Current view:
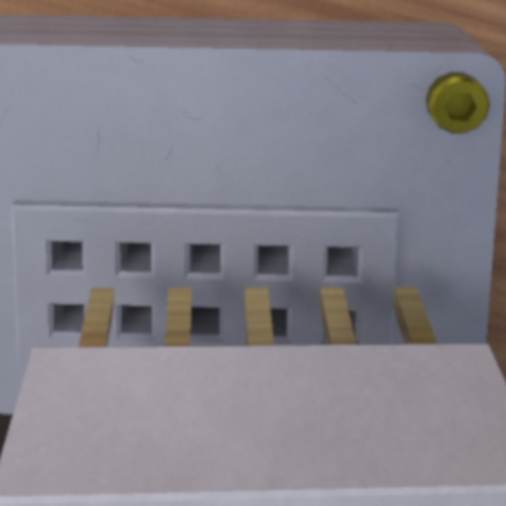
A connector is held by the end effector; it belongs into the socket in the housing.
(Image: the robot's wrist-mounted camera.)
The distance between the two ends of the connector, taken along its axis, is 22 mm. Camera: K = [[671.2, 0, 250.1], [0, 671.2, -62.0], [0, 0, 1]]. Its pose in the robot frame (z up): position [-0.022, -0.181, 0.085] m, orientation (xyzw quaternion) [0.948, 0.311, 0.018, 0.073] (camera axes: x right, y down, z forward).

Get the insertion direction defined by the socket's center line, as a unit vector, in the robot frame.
[0.00, 0.00, -1.00]
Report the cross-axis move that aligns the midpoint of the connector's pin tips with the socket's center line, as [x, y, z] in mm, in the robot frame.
[-4.4, -3.7, 0.0]
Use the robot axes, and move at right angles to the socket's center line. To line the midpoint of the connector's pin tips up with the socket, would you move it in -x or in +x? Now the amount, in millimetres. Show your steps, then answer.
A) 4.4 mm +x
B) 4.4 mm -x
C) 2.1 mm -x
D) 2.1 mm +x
Move right ≈ -5.8 mm, along [0.84, 0.54, 0.00]
Move away from the camera ≈ 0.8 mm, along [0.54, -0.84, 0.00]
x: -5.8 × 0.84 + 0.8 × 0.54 = -4.4 mm
Answer: B
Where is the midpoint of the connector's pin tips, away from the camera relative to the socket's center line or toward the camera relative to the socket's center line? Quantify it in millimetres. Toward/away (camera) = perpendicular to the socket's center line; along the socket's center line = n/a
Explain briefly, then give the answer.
Leading end at x=253, y=326, socket at x=204, y=292
Gap along the axis ≈ 5.8 mm
Pushed straight in, it lands at x=254, y=290
Its miss has a component of 5.9 px toward the camera
Scale that way ≈ 7.83 px/mm
Offset = 5.9 / 7.83 = 0.8 mm
Answer: 0.8 mm toward
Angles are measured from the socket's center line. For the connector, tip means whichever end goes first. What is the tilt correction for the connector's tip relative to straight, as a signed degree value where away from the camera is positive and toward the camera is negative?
+8°
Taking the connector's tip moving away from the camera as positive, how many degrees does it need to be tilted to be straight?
8°
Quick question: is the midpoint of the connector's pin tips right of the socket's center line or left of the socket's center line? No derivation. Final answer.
right
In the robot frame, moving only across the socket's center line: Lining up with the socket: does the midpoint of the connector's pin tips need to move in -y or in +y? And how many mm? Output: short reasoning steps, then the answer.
Move right ≈ -5.8 mm, along [0.84, 0.54, 0.00]
Move away from the camera ≈ 0.8 mm, along [0.54, -0.84, 0.00]
y: -5.8 × 0.54 + 0.8 × -0.84 = -3.8 mm
Answer: 3.8 mm -y
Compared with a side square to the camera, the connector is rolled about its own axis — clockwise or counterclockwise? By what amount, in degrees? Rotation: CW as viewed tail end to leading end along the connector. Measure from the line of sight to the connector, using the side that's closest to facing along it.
6° clockwise
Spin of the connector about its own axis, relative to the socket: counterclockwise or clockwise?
clockwise
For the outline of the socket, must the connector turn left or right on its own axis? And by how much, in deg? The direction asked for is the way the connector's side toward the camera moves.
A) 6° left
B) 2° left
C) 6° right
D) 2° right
B
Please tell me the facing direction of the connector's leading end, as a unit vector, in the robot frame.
[-0.14, 0.08, -0.99]
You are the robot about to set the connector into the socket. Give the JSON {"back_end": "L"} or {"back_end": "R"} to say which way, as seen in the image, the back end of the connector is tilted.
{"back_end": "R"}
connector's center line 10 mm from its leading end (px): x=260, y=416
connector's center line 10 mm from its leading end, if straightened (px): x=253, y=403
